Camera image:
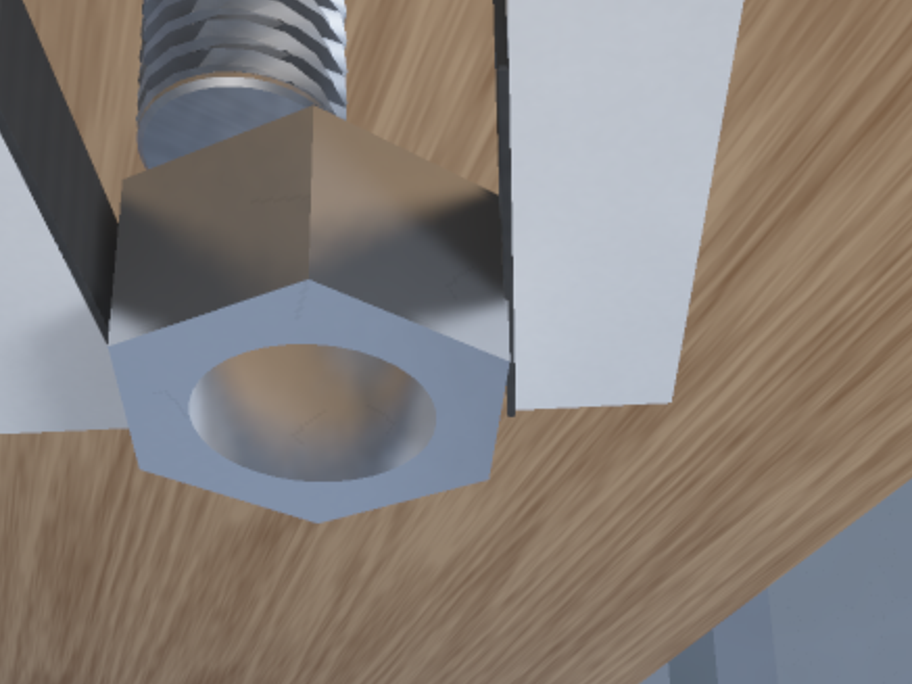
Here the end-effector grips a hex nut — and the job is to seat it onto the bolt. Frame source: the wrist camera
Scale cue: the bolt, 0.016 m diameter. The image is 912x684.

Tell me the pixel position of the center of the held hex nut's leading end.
[318, 257]
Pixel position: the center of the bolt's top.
[242, 157]
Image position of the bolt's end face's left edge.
[143, 150]
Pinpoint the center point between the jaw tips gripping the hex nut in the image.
[333, 372]
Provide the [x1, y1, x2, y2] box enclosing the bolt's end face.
[142, 86, 339, 220]
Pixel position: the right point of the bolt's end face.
[339, 164]
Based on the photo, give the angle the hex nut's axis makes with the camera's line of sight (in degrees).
51
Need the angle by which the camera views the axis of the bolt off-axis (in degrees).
50
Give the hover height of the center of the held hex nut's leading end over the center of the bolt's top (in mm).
9.2
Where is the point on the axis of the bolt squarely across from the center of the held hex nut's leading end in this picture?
[240, 262]
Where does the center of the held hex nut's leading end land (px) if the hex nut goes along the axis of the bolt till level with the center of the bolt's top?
[318, 153]
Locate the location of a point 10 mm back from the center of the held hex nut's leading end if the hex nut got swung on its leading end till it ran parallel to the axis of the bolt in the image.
[317, 378]
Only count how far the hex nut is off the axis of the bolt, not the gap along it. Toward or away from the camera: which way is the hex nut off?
Toward the camera
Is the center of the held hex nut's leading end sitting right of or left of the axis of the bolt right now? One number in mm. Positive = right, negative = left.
5.6
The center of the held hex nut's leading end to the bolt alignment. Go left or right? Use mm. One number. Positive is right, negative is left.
-5.6
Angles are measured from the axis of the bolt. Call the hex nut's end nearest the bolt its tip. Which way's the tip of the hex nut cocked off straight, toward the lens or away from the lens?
Away
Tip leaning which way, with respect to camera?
Away from the camera.
